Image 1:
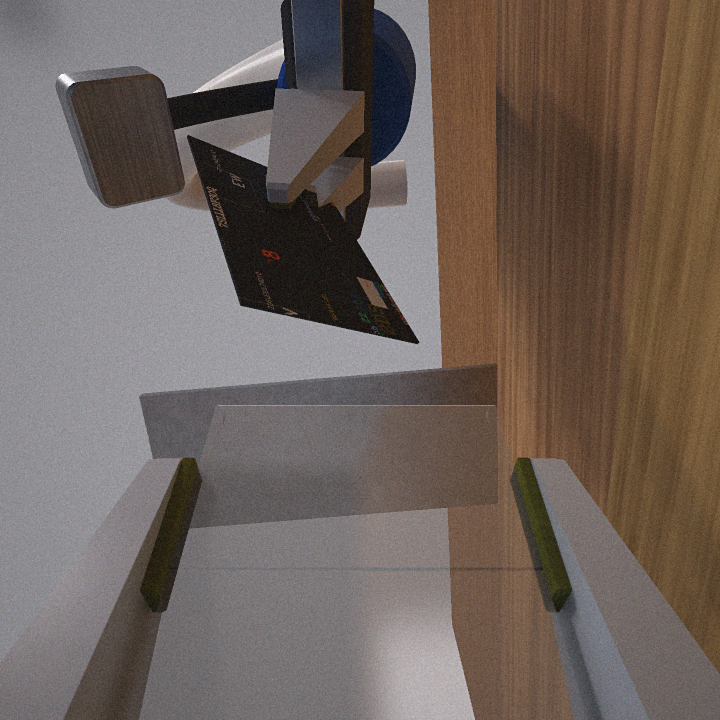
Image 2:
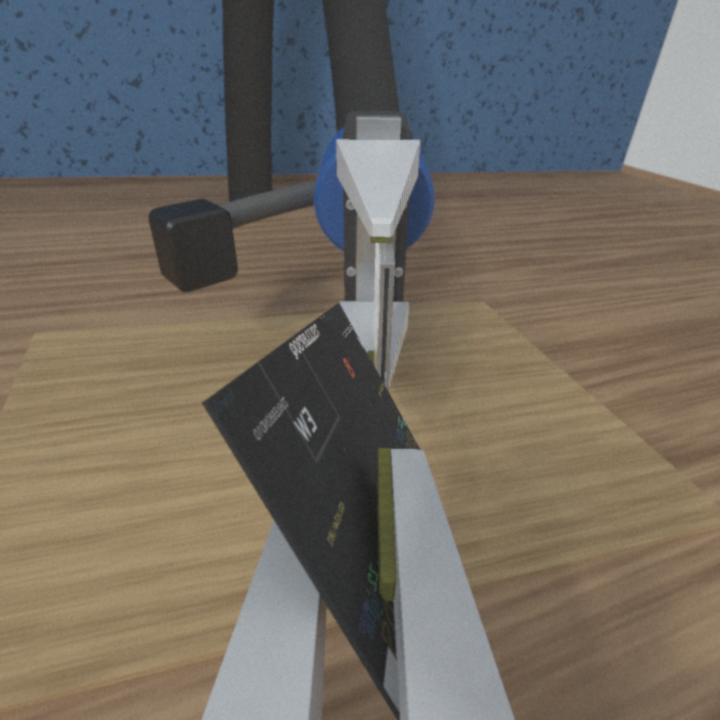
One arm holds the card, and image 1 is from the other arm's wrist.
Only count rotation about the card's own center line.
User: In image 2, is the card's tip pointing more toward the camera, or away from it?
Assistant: Away
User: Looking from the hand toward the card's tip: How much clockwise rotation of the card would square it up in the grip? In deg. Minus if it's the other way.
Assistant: 30
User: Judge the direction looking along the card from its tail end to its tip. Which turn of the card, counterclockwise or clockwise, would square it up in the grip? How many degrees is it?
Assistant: 30 degrees clockwise
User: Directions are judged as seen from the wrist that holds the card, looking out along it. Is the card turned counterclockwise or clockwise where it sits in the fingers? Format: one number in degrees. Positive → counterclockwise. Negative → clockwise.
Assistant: 30
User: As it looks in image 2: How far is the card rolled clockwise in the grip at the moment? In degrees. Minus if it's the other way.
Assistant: -30
